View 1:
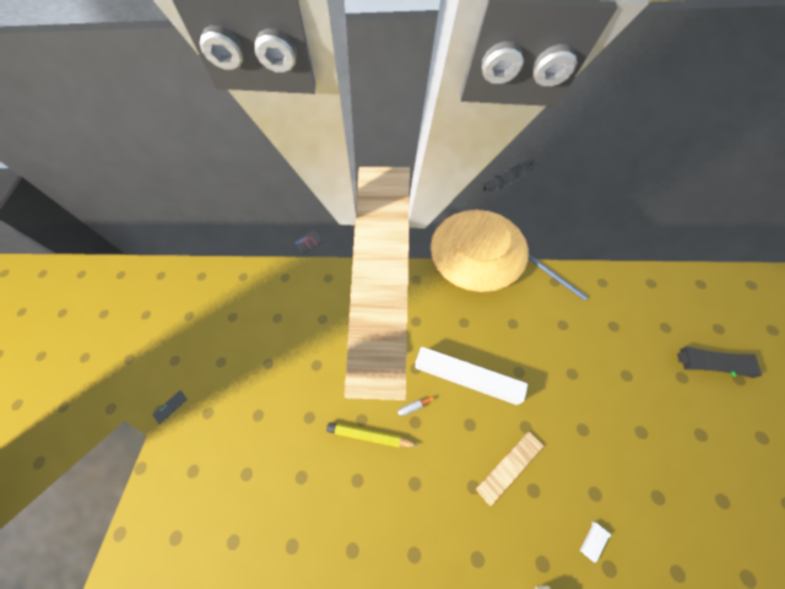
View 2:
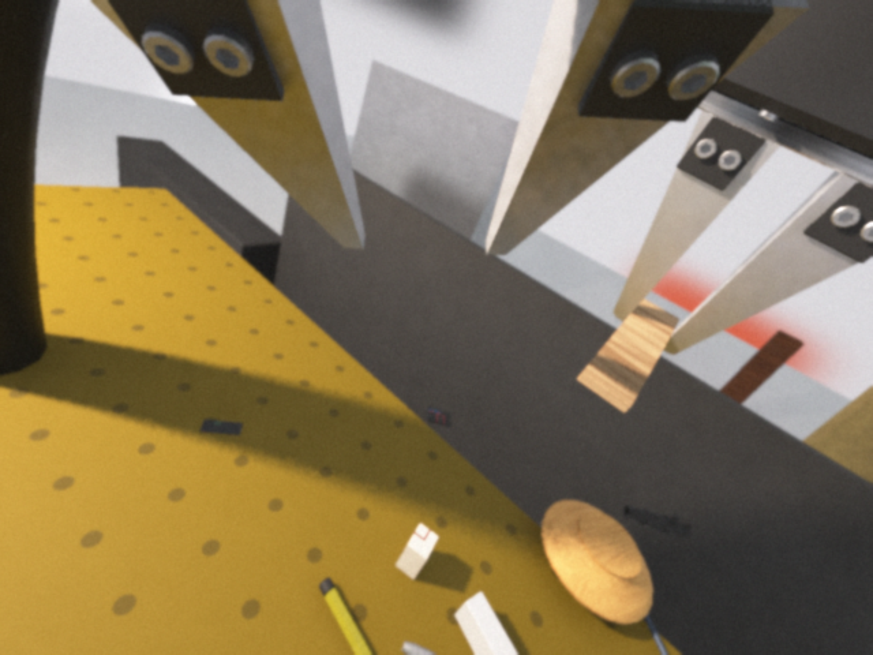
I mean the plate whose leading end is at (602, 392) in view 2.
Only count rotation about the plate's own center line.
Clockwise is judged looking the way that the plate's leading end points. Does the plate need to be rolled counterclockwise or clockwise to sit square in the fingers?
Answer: counterclockwise
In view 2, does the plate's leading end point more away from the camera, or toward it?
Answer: toward
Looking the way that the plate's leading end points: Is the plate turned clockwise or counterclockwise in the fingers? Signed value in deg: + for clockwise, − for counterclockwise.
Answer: 5
